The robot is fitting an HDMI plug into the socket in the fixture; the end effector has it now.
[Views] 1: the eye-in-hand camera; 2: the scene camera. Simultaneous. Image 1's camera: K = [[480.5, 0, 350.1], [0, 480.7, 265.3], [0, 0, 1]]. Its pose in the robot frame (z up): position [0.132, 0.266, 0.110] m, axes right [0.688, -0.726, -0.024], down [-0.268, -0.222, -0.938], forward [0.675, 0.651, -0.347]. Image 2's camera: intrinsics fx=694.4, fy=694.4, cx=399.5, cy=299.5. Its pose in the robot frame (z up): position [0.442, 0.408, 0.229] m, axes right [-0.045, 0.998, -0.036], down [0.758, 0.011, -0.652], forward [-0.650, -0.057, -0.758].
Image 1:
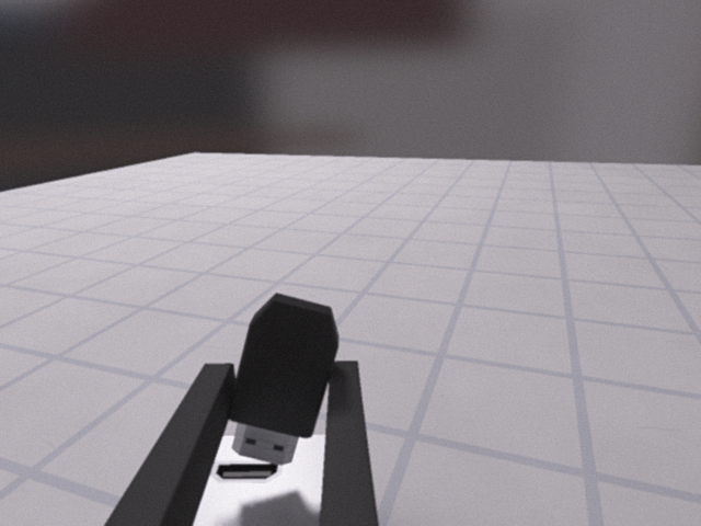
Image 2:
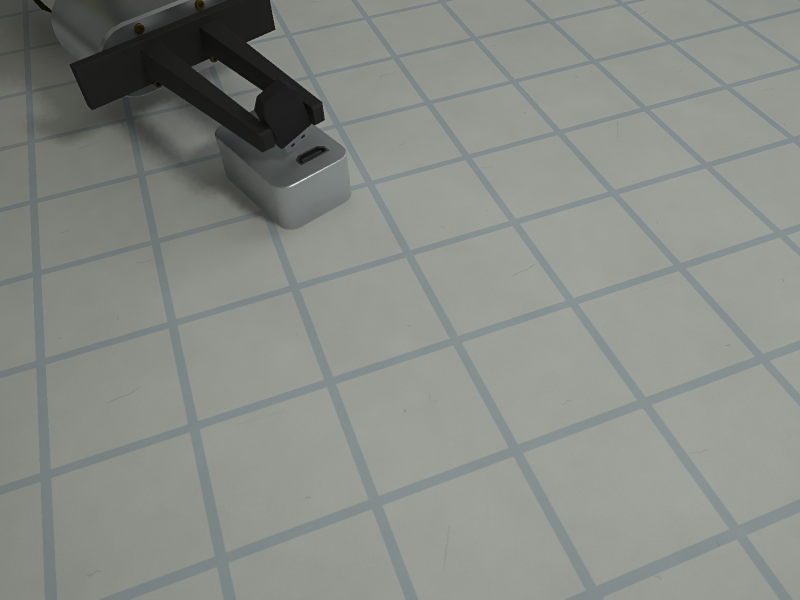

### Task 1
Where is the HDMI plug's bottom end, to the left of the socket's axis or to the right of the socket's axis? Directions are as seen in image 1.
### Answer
Right
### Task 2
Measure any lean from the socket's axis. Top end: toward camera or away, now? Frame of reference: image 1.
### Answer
away
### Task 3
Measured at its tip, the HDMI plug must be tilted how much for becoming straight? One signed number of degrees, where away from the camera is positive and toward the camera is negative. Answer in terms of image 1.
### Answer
+3°
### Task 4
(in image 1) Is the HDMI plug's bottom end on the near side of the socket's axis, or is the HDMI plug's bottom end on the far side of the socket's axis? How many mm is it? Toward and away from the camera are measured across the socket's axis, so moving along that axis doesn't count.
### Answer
3.8 mm to the near side
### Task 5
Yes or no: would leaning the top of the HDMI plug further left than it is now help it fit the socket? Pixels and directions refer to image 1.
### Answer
yes
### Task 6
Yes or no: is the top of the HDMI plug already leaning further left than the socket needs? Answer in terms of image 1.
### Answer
no
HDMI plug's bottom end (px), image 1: (261, 455)
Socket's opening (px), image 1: (246, 471)
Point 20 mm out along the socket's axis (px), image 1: (237, 399)
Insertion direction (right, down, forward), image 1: [0.02, 0.94, 0.35]
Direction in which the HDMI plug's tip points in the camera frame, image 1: [-0.27, 0.94, 0.21]
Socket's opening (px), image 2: (311, 154)
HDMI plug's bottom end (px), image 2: (297, 143)
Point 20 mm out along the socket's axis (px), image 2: (305, 118)
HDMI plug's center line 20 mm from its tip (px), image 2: (284, 116)
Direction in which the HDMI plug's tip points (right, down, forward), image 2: [0.17, 0.39, 0.90]
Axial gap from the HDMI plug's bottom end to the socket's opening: 7.0 mm
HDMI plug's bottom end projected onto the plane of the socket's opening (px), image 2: (300, 156)
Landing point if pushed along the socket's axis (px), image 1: (264, 479)
